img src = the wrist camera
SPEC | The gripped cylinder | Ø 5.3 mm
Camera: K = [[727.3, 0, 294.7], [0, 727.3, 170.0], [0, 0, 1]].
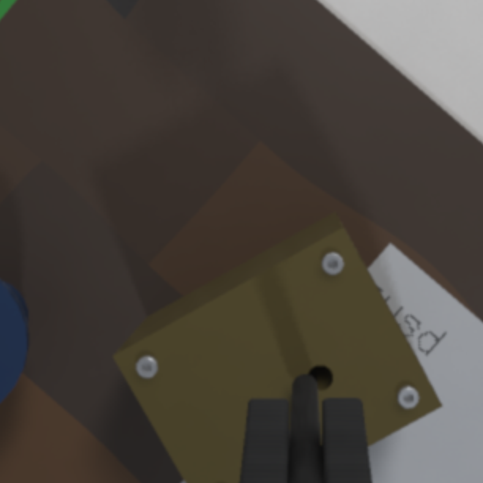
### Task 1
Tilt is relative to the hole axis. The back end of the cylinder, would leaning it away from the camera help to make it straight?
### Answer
Yes
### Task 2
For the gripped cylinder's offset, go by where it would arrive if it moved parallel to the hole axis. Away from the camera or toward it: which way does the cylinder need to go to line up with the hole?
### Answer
toward
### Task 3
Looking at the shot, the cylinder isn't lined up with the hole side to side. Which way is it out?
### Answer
Left
